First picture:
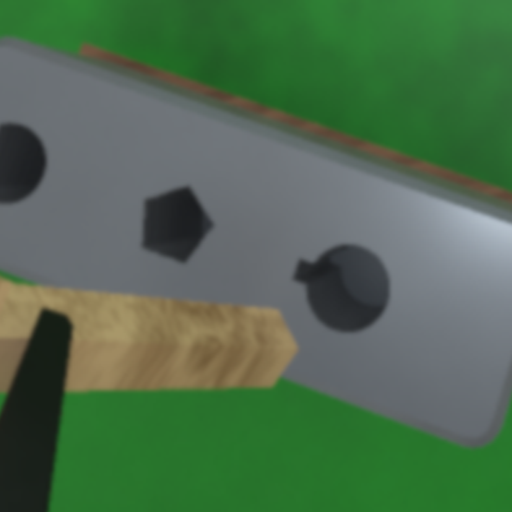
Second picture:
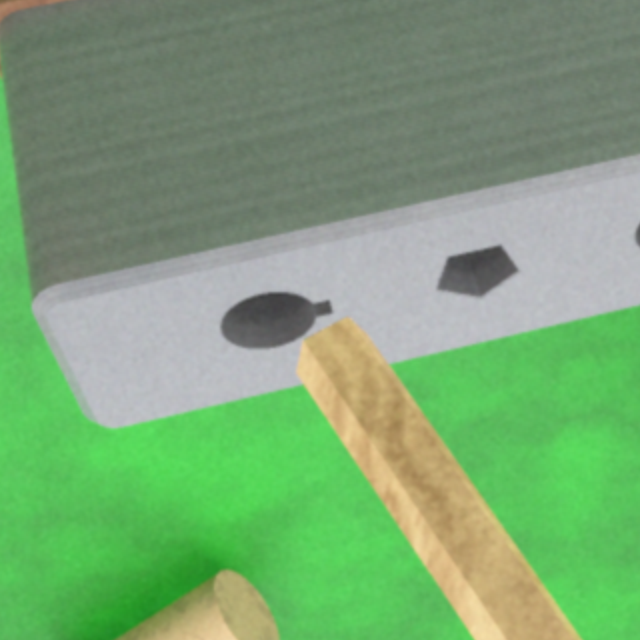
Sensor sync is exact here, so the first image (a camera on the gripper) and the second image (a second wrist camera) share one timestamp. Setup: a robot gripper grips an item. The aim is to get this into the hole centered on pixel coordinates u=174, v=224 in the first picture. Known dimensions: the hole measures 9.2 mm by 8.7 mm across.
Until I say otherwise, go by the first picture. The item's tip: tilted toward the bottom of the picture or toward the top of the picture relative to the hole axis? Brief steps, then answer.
Tip at [264, 347]
30 mm back along its center line: [112, 341]
If it were straight, that would be at [198, 393]
The difference has a component of 48.1 px toward the top of the picture
At about 11.78 px/mm, that's 48.1 / 11.78 = 4.1 mm
Its back end leans asin(4.1 / 30) = 8° that way, so its tip points toward the bottom of the picture
Answer: down
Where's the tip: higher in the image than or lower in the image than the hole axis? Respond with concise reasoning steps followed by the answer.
Tip at [264, 347], hole at [174, 224]
Gap along the axis ≈ 10.0 mm
Pushed straight in, it lands at [281, 335]
Its miss has a component of 110.6 px toward the bottom of the picture
Scale that way ≈ 8.7 px/mm
Offset = 110.6 / 8.7 = 12.7 mm
Answer: lower
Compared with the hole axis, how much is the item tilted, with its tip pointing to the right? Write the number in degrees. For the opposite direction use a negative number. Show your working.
Tip at [264, 347]
30 mm back along its center line: [112, 341]
If it were straight, that would be at [198, 393]
The difference has a component of 92.9 px to the left
At about 10.95 px/mm, that's 92.9 / 10.95 = 8.5 mm
Its back end leans asin(8.5 / 30) = 16° that way, so its tip points to the right
Answer: 16
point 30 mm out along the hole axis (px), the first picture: [94, 237]
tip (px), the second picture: [329, 345]
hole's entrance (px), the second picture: [477, 273]
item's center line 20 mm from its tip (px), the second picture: [432, 495]
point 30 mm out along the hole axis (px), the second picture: [546, 511]
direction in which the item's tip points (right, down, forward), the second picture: [-0.56, -0.72, 0.41]
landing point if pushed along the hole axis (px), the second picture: [311, 266]
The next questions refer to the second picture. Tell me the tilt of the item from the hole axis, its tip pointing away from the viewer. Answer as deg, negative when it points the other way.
-3
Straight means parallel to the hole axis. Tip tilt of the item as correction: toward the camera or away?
As correction, the tip should be tilted 3° away from the camera.
